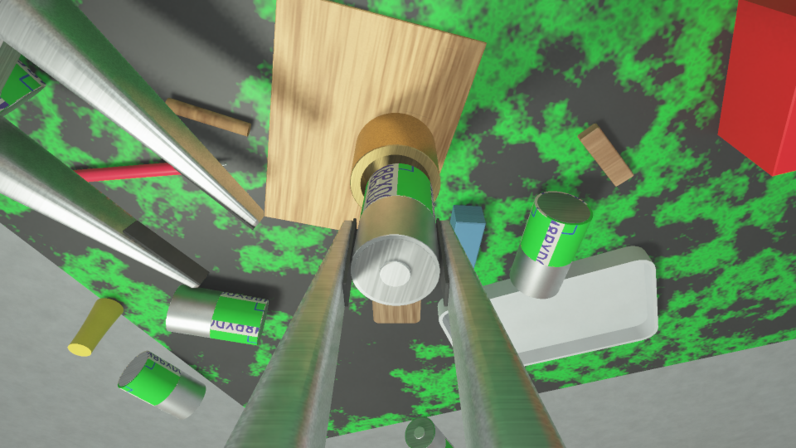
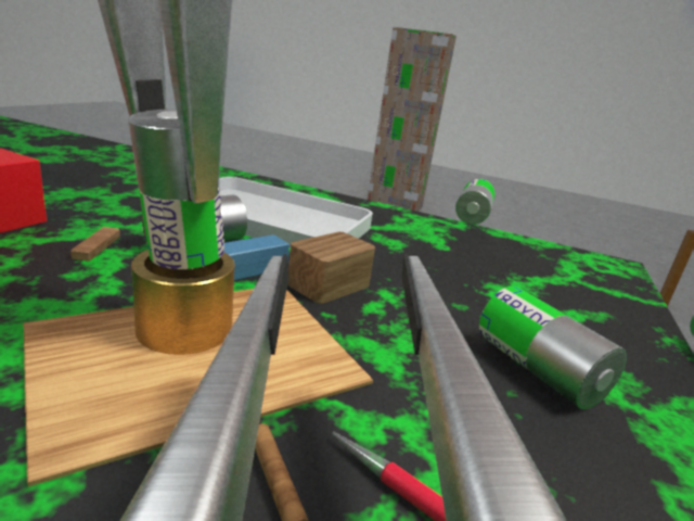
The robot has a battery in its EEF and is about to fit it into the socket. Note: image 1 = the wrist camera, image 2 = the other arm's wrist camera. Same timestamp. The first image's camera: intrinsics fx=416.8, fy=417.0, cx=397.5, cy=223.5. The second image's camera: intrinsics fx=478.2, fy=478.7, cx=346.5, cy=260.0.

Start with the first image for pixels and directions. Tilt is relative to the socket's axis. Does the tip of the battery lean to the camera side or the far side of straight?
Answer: It leans to the far side, by 6.7°.

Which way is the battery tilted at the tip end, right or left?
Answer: Right

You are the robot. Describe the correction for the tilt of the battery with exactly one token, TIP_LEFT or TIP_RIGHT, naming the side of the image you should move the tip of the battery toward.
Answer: TIP_LEFT

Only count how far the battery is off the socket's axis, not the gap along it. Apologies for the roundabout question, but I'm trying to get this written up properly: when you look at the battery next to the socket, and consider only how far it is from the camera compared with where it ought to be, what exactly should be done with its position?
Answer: Move it closer to the camera

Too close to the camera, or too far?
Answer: Too far.
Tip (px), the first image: [399, 194]
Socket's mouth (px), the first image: [395, 185]
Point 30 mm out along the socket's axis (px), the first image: [394, 223]
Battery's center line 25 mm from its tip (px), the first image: [397, 221]
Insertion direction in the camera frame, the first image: [0.00, -0.62, 0.78]
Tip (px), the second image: [187, 251]
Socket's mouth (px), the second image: [184, 262]
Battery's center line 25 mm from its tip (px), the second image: [181, 201]
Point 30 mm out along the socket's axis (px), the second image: [184, 199]
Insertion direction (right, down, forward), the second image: [-0.13, 0.91, 0.39]
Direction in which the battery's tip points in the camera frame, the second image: [-0.06, 0.87, 0.49]
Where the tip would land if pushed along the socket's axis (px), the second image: [187, 259]
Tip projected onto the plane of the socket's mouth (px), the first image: [399, 189]

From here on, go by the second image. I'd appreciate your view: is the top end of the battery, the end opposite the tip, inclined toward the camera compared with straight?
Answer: Yes

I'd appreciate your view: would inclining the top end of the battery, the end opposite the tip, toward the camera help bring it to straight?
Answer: No
